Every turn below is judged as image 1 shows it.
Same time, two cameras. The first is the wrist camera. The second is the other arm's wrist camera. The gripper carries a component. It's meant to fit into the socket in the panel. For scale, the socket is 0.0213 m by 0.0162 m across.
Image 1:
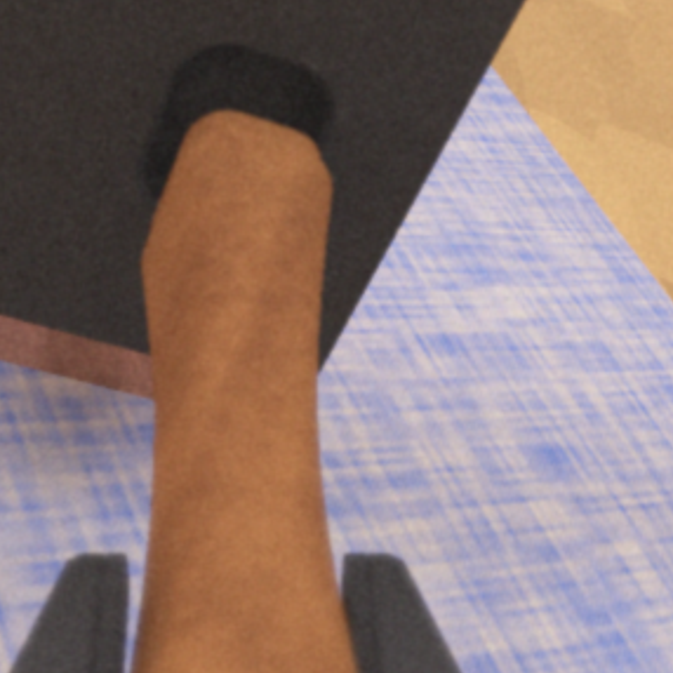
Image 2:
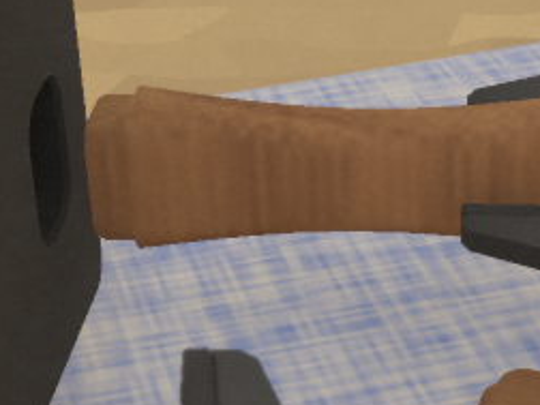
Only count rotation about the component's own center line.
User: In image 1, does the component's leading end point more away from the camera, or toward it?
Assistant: away
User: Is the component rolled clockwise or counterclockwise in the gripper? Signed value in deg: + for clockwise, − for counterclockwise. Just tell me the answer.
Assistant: 20.1
